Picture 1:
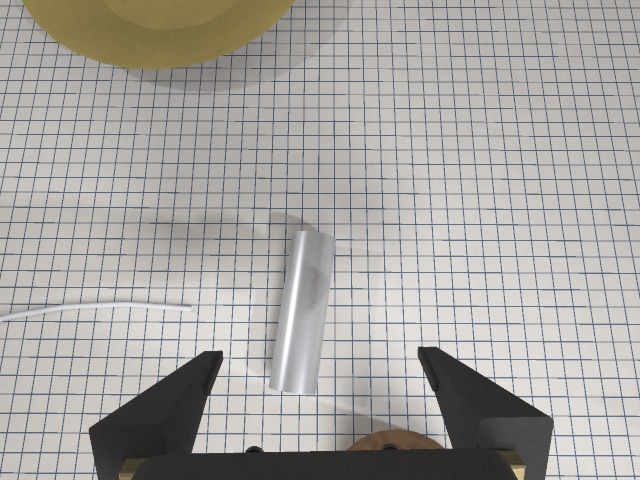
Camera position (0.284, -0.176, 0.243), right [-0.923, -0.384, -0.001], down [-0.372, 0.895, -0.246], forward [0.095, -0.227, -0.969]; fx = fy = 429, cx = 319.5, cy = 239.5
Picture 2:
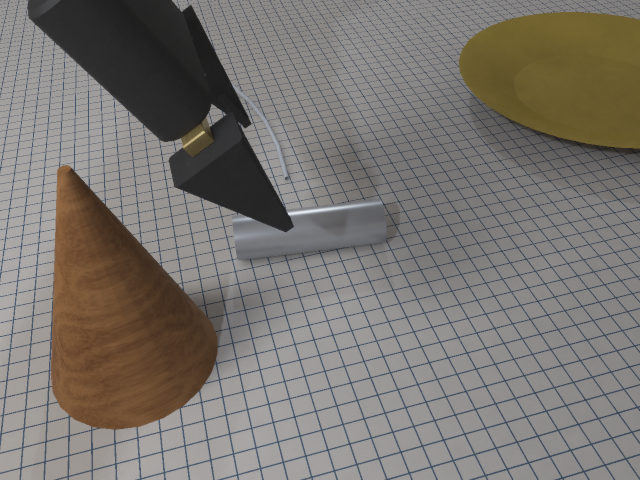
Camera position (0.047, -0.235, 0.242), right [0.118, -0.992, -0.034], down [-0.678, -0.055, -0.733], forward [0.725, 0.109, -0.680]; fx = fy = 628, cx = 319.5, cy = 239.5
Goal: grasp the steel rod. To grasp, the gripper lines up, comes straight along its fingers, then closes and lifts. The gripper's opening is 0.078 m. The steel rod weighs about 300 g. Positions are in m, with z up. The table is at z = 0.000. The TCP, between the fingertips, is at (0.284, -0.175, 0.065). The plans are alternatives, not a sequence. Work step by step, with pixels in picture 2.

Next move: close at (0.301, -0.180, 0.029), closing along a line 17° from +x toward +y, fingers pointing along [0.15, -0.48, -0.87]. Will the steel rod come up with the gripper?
Open fingertips: (277, 162) and (298, 254)
Their height above the table: 0.029 m
Way in: clear.
Between the pads: nothing. They close 0.004 m short of it.
Answer: No

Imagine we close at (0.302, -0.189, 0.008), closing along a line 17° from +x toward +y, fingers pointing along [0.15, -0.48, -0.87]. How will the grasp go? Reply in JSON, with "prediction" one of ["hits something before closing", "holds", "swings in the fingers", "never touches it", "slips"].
Open fingertips: (296, 189) and (320, 281)
Their height above the table: 0.008 m
Way in: clear.
The fingers overlap it by 0.020 m from their tips.
Width at the pads: 0.024 m
Once gripped, the pads press on it head-on.
Weight: about 300 g
Center of mass: (309, 229)
The pads can hold that.
Answer: {"prediction": "holds"}

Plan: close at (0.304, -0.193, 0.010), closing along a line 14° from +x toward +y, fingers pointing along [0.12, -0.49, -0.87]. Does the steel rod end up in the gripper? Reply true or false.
Open fingertips: (305, 185) and (322, 278)
Their height above the table: 0.010 m
Way in: clear.
The fingers overlap it by 0.018 m from their tips.
Width at the pads: 0.024 m
Once gripped, the pads press on it head-on.
Weight: about 300 g
Center of mass: (309, 229)
The pads can hold that.
Answer: true

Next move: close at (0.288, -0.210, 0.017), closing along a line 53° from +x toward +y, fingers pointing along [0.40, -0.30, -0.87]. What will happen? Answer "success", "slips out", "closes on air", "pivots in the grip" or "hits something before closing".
Open fingertips: (289, 208) and (400, 274)
Their height above the table: 0.017 m
Way in: clear.
The fingers overlap it by 0.010 m from their tips.
They meet a corner or a slope.
That's too steep for friction to hold.
Answer: slips out

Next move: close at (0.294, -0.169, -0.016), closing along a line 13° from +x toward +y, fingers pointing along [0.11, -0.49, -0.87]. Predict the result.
Open fingertips: (268, 226) and (275, 323)
Their height above the table: -0.016 m
Way in: a finger hits the cone at (92, 204).
Answer: A finger hits the cone on the way in.
